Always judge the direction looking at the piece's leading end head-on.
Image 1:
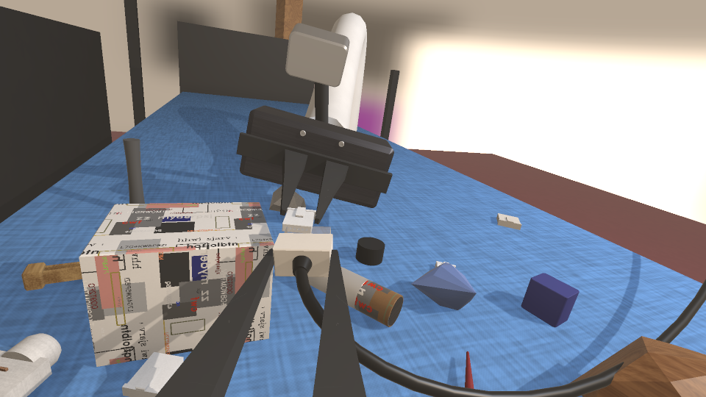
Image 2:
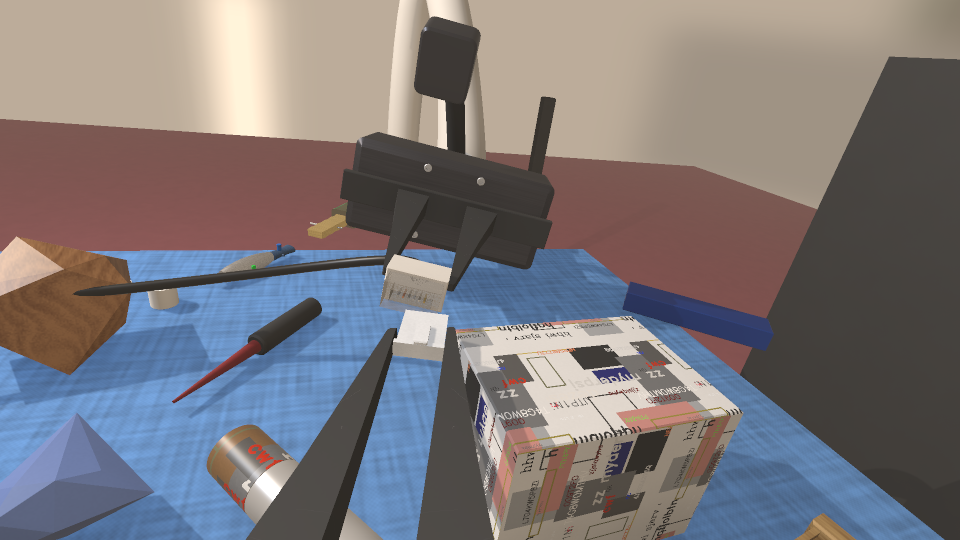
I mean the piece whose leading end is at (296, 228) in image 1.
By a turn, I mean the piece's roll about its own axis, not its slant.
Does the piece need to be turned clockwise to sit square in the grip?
yes
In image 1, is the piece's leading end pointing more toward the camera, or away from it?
toward
